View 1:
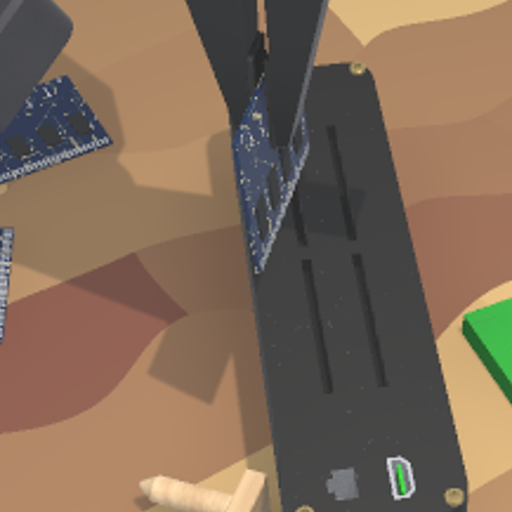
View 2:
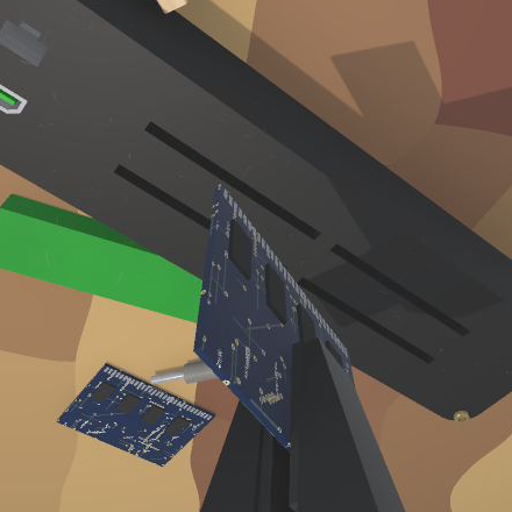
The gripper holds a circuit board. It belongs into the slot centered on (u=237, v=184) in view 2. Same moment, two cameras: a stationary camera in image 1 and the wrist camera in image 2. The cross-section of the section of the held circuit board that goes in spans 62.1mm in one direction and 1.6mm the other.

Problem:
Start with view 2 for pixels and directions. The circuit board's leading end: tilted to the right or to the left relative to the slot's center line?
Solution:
Left
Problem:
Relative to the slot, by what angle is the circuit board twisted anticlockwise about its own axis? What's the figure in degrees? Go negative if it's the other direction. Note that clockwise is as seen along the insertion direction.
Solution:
-22
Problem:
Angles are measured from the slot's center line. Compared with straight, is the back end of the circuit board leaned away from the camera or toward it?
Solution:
Toward the camera
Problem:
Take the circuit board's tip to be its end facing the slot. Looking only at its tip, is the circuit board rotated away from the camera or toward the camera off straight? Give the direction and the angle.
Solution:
Away from the camera, 3°
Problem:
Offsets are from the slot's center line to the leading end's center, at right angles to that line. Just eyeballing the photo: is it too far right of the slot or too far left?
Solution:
It's too far right.
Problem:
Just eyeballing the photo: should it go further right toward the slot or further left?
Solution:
It should go further left.
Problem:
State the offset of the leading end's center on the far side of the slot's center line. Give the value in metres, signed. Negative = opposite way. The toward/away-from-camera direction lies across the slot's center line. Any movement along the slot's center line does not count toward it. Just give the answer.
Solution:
+0.0012
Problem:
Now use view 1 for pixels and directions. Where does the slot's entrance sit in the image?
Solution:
[317, 324]
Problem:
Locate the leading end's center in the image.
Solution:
[284, 209]
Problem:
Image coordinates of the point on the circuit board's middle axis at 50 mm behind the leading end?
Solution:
[263, 83]
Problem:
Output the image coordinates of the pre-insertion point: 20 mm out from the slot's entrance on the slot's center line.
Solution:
[315, 282]
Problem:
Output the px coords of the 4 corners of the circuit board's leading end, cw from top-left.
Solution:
[304, 150], [309, 150], [262, 272], [257, 272]
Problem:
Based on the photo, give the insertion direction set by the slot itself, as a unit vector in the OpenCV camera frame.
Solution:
[0.04, 0.59, 0.80]
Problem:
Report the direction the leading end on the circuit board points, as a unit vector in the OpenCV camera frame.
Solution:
[0.12, 0.61, 0.78]
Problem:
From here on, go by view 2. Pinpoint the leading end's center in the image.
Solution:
[288, 276]
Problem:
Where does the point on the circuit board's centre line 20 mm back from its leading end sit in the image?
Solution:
[292, 332]
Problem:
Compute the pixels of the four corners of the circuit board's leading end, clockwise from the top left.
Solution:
[217, 189], [223, 186], [346, 348], [341, 351]
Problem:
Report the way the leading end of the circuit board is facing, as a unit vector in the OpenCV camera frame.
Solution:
[-0.09, -0.46, 0.88]
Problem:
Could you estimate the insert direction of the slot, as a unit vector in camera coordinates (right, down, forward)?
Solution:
[-0.02, -0.49, 0.87]
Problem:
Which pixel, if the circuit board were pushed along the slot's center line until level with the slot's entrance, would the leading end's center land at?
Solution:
[290, 193]
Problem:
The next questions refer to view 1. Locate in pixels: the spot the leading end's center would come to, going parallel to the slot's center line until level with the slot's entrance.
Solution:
[290, 296]
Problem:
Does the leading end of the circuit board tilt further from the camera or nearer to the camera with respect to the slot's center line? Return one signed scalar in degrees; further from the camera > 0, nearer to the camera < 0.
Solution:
-1
